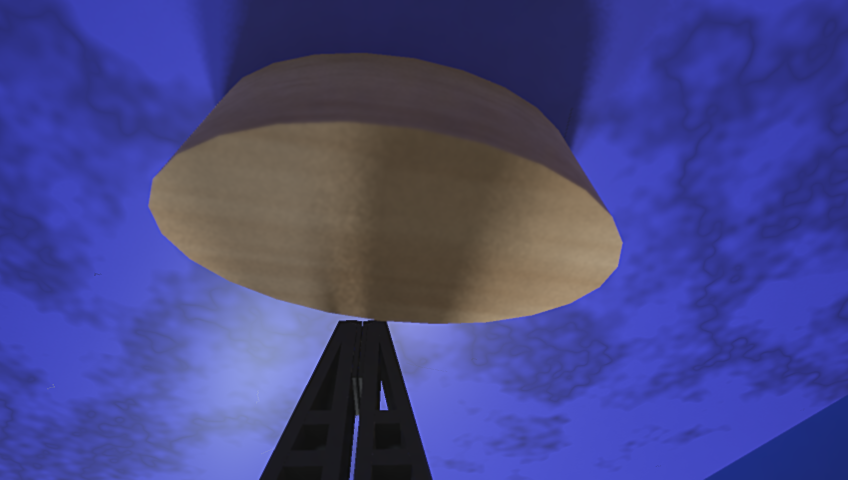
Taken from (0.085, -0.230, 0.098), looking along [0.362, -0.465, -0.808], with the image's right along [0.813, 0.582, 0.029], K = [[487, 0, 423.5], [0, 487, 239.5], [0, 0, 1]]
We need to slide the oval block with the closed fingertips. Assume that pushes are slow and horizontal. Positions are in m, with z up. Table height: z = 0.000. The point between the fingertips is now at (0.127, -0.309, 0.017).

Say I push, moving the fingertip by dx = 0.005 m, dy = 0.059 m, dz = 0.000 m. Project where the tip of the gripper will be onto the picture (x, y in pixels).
(556, 169)

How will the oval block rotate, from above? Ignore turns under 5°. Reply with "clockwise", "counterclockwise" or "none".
counterclockwise

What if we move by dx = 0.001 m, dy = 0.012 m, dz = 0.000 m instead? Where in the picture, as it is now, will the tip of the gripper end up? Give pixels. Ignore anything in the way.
(395, 311)

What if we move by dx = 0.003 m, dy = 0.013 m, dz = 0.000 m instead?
(407, 312)

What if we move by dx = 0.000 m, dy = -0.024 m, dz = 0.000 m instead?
(315, 393)

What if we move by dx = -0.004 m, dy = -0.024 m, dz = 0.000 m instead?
(302, 388)

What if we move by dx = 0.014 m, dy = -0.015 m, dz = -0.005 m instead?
(380, 376)

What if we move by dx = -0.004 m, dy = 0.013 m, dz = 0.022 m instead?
(375, 379)
